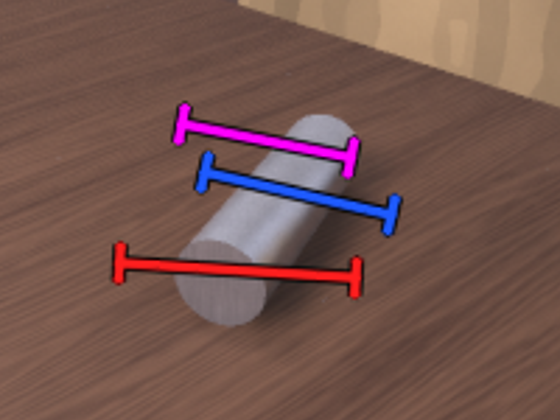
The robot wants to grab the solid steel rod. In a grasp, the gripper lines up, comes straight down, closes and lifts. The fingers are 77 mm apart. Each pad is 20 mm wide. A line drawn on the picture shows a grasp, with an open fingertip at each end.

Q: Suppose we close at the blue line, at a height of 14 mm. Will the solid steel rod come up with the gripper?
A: Yes
